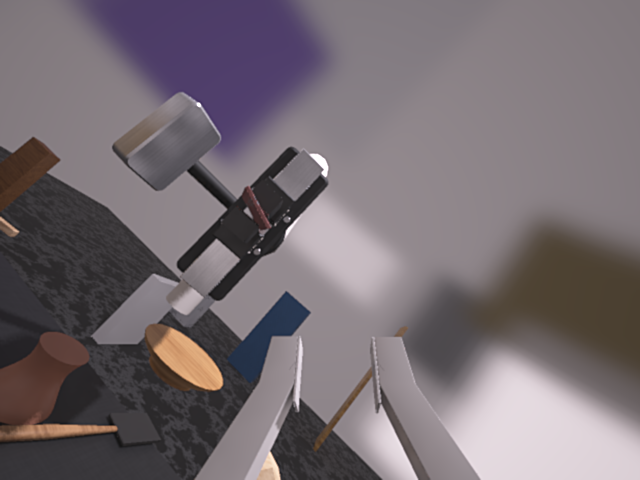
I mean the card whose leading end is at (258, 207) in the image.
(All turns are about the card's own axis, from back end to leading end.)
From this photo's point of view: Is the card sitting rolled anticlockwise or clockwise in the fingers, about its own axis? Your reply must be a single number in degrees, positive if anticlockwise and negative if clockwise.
-19
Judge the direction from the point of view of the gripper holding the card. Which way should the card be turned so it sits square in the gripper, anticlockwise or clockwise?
Clockwise
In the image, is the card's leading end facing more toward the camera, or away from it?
Toward
